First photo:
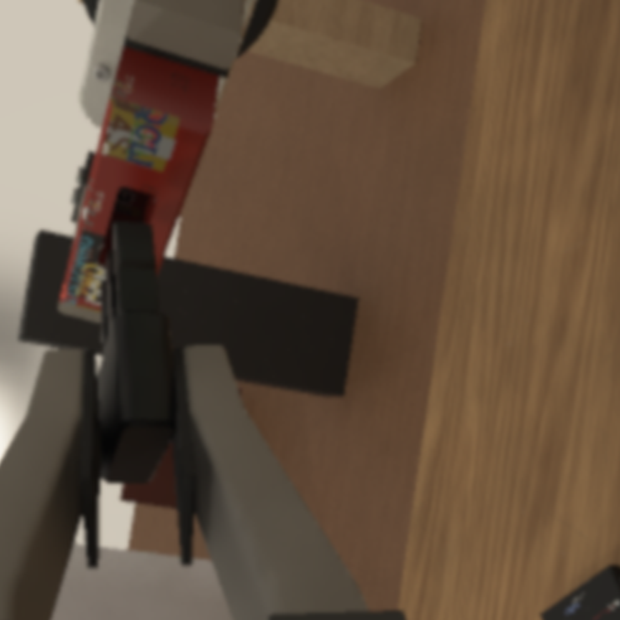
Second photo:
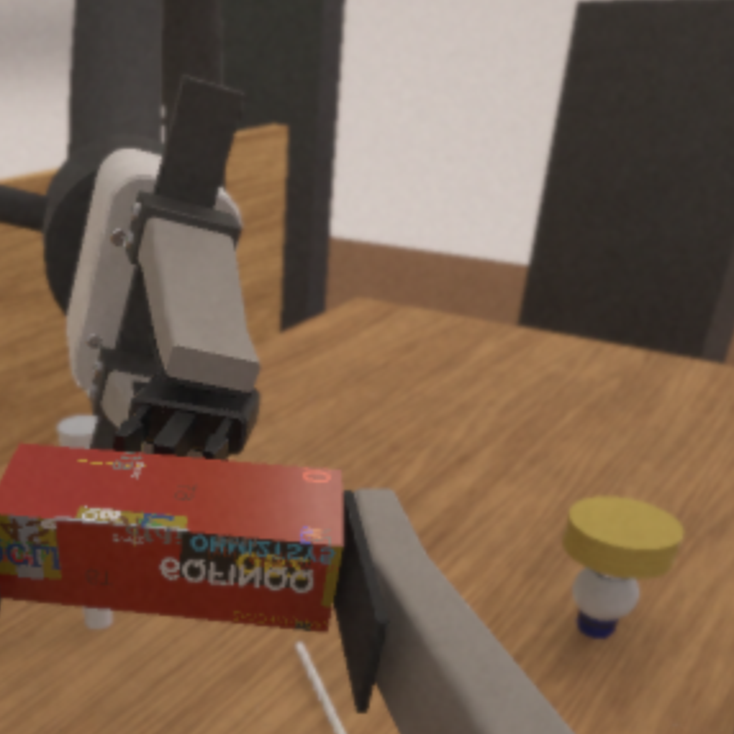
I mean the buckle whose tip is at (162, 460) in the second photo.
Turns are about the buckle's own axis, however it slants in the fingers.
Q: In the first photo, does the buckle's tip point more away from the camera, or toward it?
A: away
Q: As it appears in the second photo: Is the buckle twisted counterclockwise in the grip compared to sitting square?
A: yes
